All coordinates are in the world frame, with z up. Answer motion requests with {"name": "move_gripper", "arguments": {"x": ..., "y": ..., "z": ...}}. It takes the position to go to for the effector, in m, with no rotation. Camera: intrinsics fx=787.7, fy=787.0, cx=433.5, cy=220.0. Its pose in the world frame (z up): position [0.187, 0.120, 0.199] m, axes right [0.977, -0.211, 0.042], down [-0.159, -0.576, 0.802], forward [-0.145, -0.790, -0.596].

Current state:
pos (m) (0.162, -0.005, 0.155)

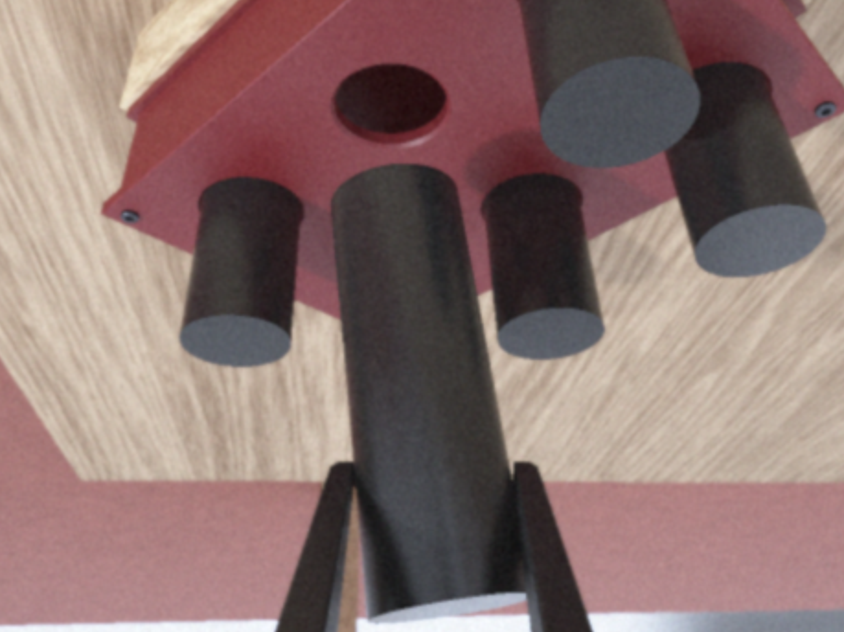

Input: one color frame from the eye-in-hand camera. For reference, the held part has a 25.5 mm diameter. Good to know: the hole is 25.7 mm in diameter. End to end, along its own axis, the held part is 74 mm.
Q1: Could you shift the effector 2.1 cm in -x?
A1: {"name": "move_gripper", "arguments": {"x": 0.141, "y": -0.005, "z": 0.155}}

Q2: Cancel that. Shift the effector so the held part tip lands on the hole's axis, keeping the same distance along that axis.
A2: {"name": "move_gripper", "arguments": {"x": 0.160, "y": -0.009, "z": 0.155}}
